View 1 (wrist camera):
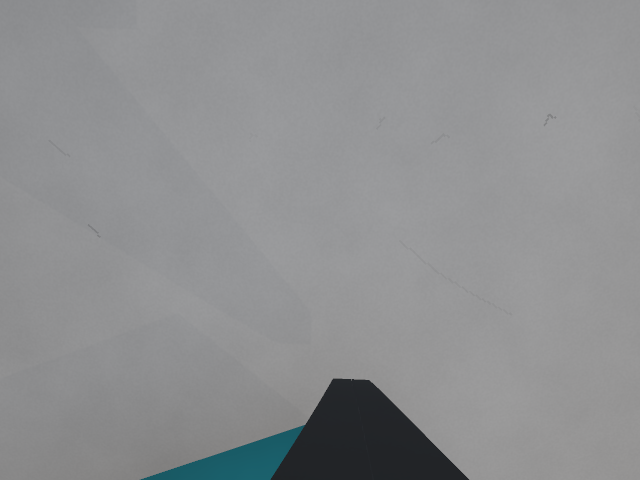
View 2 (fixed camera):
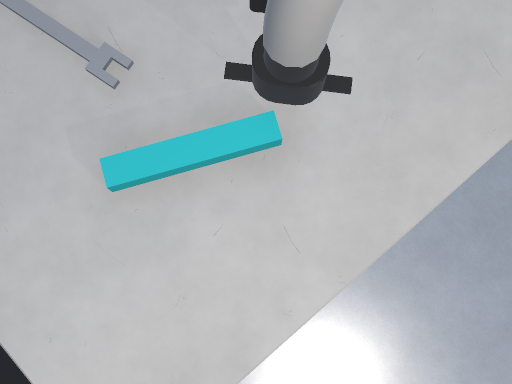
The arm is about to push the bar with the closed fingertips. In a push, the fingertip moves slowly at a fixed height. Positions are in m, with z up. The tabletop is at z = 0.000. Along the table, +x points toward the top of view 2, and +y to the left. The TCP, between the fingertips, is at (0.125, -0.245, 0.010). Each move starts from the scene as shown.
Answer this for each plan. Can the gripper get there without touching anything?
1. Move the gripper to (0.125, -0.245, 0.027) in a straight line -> Yes
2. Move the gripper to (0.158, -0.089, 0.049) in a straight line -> Yes
